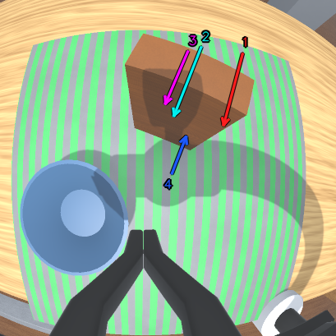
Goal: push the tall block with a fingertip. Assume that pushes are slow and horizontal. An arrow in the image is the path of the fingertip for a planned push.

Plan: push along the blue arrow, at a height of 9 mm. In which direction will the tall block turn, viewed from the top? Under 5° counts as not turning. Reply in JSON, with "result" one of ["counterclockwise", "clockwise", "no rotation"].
{"result": "counterclockwise"}
